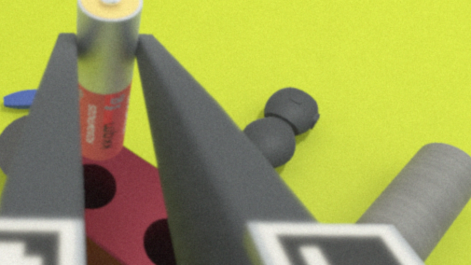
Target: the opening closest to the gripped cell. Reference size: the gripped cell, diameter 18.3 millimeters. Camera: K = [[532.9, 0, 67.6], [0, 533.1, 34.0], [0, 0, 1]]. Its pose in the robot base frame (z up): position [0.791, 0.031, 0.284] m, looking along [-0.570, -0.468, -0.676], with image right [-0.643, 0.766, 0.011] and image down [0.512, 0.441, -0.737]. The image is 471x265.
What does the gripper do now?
Move the gripped cell 1.5 mm left and 1.4 mm towards the camera. Then push it straight in.
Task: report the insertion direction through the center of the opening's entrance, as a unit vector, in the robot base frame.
[0.00, 0.00, -1.00]
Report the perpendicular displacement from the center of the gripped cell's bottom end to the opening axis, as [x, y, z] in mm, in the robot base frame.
[2.0, -0.4, 0.0]
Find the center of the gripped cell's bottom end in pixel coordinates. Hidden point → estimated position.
(98, 139)
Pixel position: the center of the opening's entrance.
(90, 185)
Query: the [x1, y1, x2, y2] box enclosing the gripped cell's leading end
[73, 119, 123, 161]
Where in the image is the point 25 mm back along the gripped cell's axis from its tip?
(102, 93)
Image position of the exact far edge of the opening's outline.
(92, 163)
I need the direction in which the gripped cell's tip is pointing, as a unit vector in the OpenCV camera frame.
[-0.01, 0.74, 0.68]
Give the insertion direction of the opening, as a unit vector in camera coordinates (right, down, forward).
[-0.01, 0.74, 0.68]
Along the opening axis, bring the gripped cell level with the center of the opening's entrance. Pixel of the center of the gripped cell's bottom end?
(94, 182)
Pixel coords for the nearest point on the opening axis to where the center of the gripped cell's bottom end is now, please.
(94, 142)
